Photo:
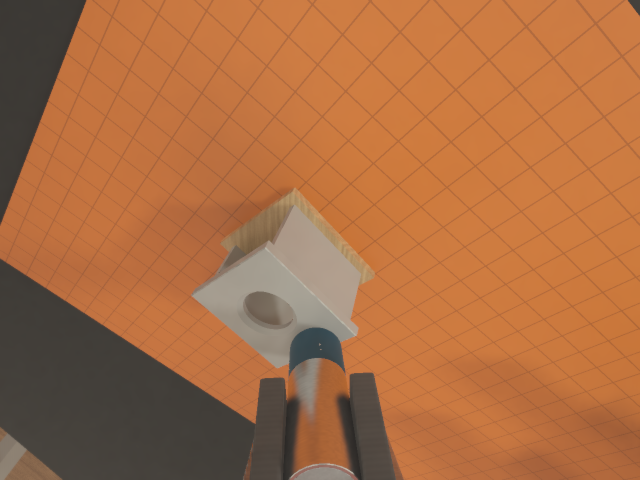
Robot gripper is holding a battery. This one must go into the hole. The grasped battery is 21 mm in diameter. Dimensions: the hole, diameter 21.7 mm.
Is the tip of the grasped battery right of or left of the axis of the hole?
Right
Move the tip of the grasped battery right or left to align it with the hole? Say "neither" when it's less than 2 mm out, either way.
Left
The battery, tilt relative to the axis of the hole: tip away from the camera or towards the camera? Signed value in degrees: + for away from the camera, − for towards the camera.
23.3
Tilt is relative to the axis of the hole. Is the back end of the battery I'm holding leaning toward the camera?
Yes.
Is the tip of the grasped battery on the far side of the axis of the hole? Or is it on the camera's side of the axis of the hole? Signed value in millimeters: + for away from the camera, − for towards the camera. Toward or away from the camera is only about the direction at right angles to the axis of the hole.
4.9
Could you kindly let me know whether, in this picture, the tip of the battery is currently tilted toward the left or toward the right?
The tip is tilted toward the left.
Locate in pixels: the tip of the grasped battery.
(315,350)
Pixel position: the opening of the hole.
(266,314)
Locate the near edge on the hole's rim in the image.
(271,297)
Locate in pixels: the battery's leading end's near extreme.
(322,327)
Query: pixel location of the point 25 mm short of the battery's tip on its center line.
(317,388)
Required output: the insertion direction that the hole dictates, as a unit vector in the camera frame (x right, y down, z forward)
[0.23, -0.59, 0.77]
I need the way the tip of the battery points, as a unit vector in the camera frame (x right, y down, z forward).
[-0.04, -0.30, 0.95]
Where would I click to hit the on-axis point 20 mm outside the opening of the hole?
(249,353)
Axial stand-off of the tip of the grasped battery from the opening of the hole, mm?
4.3 mm
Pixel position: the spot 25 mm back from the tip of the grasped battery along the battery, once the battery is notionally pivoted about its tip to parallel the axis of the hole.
(299,404)
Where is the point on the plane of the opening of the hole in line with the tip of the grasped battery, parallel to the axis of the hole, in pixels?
(318,341)
